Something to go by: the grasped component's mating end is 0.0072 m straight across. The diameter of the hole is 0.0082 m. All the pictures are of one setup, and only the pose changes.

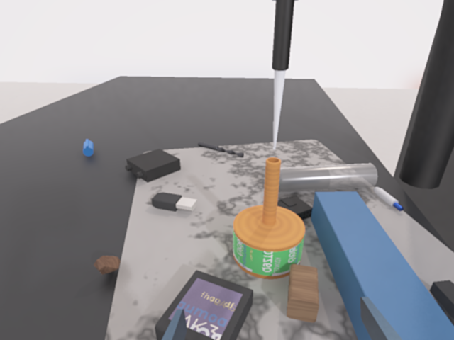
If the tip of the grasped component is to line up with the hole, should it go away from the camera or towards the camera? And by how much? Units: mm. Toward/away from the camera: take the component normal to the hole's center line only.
0.0 mm

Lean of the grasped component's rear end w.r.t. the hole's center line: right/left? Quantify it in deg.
0.0°

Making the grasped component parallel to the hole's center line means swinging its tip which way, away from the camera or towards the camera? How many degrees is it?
0.0°

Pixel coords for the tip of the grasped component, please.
(274, 149)

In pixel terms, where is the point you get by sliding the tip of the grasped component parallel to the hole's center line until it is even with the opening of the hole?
(273, 160)

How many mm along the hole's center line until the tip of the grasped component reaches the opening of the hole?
8.5 mm

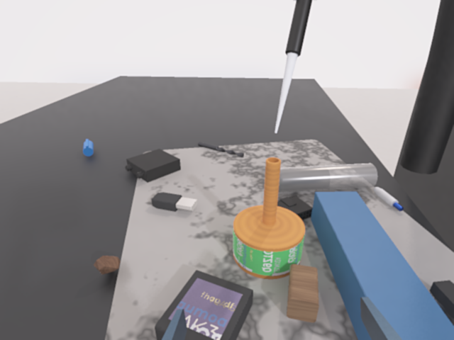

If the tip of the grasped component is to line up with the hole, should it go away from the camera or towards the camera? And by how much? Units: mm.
0.3 mm away

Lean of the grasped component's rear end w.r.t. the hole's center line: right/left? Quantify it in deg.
8.0° right

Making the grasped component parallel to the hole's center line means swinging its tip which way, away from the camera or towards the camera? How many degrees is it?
26.4° away

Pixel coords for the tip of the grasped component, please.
(275, 133)

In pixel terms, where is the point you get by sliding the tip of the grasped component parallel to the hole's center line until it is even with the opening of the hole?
(273, 160)

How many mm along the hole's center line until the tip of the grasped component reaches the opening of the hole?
21.0 mm

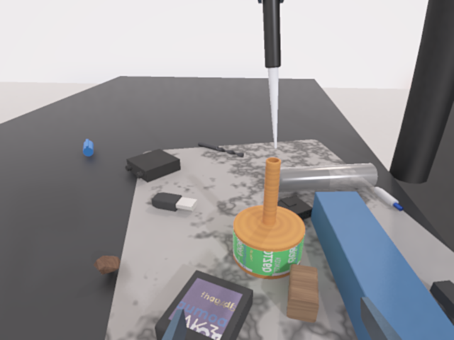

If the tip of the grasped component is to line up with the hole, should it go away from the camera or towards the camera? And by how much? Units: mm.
1.4 mm towards

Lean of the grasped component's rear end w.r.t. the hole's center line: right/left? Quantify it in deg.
5.8° left

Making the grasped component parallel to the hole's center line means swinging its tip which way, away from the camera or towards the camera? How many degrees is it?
7.6° away

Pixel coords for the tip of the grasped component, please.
(275, 148)

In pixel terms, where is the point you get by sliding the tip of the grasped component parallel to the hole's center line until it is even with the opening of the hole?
(274, 159)

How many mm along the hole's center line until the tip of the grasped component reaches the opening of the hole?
9.1 mm

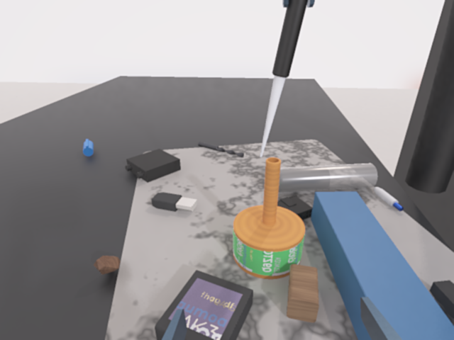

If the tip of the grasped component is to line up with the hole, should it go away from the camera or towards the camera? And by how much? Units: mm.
9.3 mm away

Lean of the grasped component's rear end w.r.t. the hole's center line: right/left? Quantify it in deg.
9.7° right

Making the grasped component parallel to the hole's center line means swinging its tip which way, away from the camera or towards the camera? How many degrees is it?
3.4° away

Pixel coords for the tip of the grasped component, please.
(260, 156)

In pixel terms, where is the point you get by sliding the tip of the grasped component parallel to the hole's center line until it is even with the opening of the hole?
(260, 164)

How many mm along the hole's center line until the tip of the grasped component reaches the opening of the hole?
6.5 mm

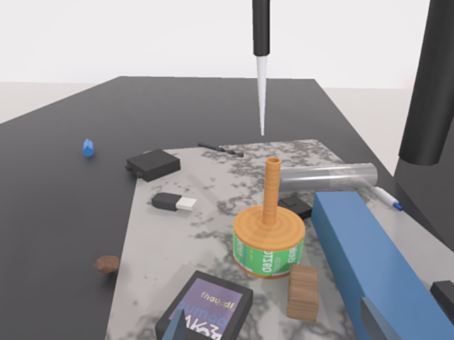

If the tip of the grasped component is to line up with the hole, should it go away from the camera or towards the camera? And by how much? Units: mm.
6.7 mm towards

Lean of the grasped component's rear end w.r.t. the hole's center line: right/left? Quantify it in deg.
3.2° left

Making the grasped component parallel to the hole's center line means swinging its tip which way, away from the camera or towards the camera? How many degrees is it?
2.8° towards

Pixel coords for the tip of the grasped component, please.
(262, 135)

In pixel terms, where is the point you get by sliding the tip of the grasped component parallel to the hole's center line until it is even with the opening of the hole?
(261, 155)

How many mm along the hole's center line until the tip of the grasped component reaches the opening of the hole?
16.5 mm

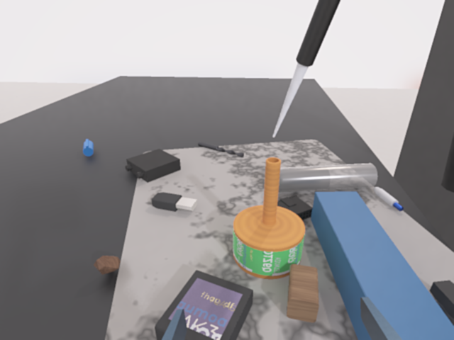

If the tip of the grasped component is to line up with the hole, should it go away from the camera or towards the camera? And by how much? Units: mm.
3.5 mm towards

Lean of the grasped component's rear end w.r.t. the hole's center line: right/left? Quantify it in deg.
15.6° right

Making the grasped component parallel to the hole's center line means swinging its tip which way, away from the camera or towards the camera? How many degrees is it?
12.5° towards

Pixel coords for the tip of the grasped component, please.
(273, 136)

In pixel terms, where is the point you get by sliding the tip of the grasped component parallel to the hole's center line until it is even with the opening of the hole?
(272, 158)

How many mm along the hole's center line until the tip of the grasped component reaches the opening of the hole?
16.7 mm

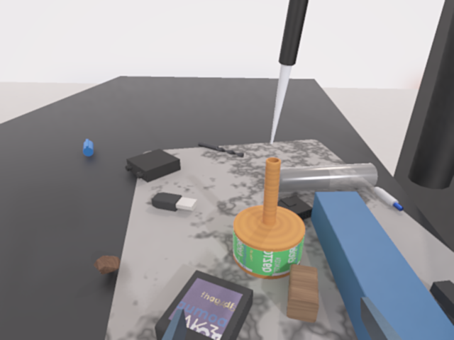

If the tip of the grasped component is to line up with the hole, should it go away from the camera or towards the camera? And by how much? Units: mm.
0.7 mm towards

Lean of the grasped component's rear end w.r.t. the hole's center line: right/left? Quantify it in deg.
6.4° right

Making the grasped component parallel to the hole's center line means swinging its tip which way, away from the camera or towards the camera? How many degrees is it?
3.7° towards

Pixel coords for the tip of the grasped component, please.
(271, 143)

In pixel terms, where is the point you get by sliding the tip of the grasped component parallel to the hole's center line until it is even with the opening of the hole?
(270, 159)

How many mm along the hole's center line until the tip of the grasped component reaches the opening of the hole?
12.7 mm
